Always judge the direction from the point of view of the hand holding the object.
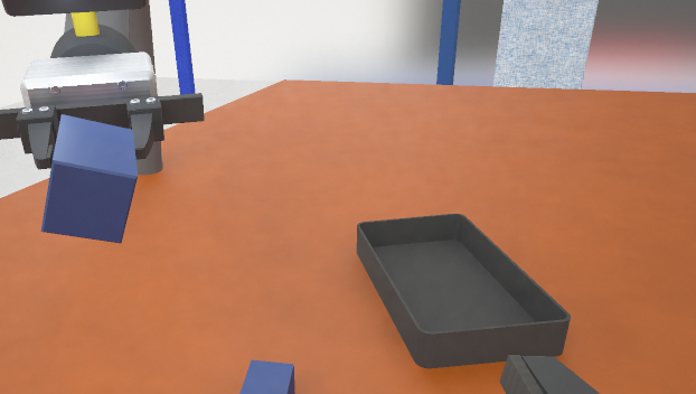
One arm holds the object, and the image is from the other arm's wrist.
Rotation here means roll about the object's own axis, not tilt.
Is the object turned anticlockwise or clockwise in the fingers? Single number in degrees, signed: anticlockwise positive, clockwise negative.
19
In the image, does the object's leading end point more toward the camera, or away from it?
Toward
